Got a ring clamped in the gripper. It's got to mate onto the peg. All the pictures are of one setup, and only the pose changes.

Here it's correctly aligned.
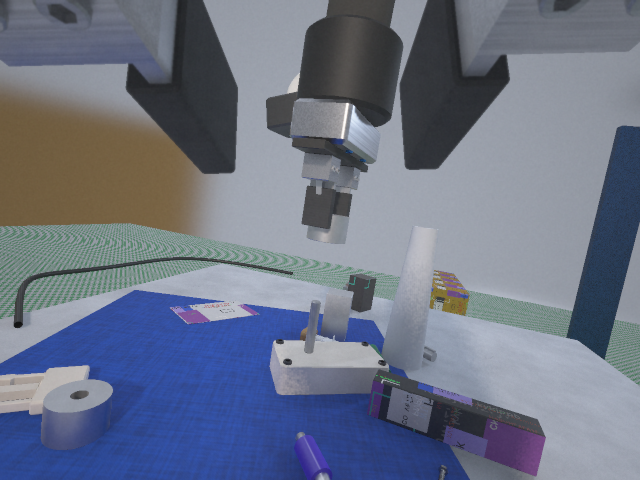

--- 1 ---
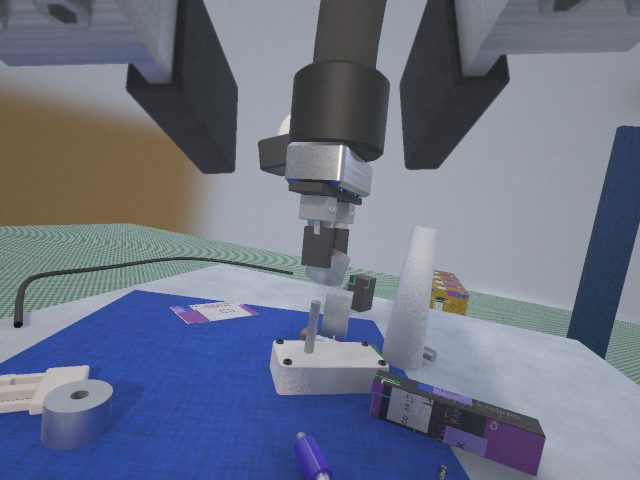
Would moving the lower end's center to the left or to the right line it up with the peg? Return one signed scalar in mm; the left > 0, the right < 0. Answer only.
2.5

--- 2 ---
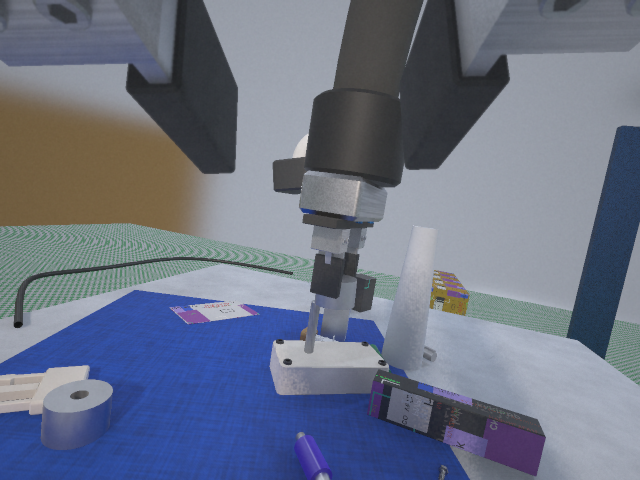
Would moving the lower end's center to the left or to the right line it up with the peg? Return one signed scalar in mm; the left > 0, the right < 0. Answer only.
14.1

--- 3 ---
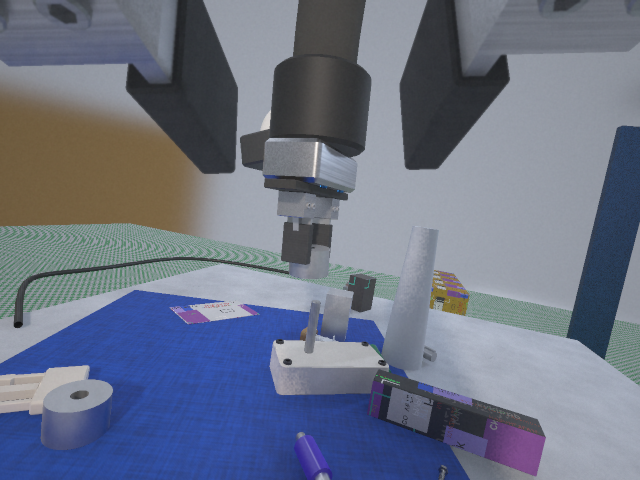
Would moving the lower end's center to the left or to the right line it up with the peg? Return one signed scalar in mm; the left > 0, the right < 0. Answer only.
-9.1

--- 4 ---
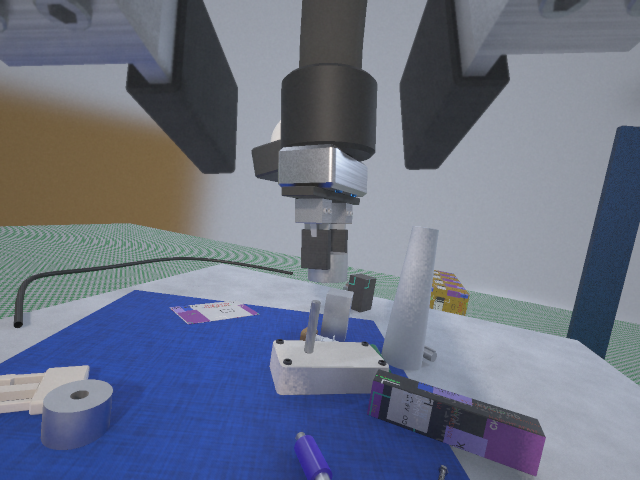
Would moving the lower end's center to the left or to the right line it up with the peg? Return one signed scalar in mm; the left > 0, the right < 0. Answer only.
6.0

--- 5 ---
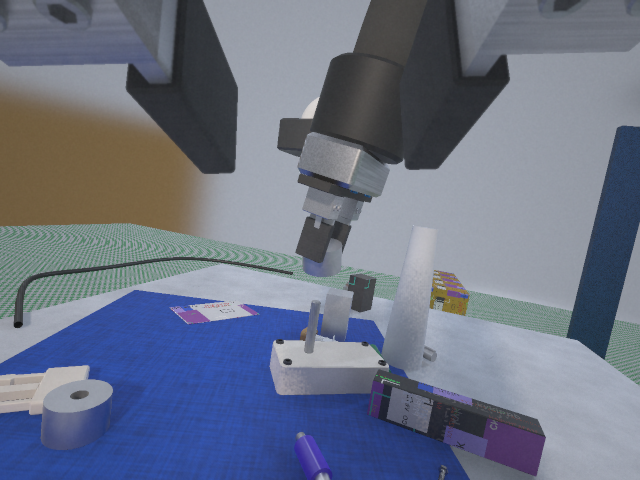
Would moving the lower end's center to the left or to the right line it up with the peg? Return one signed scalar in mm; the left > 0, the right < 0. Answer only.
0.2

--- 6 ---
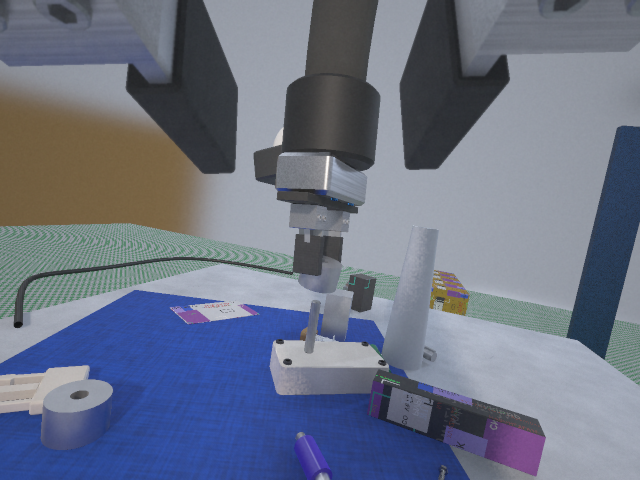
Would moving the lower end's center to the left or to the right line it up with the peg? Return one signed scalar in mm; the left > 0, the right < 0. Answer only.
-1.5

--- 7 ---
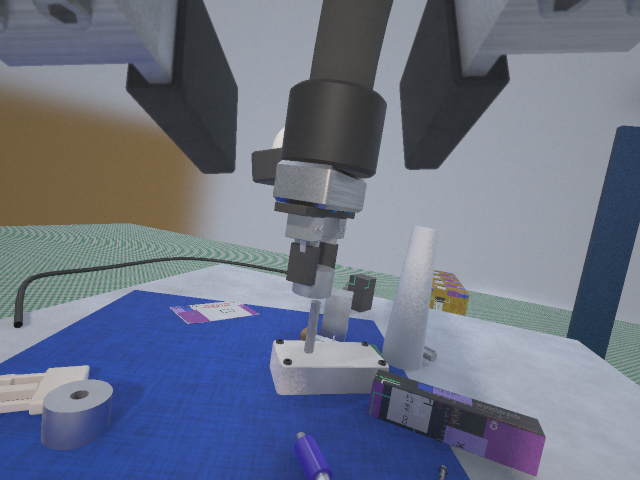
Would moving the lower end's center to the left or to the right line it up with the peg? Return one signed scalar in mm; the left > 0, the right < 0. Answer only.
-4.9
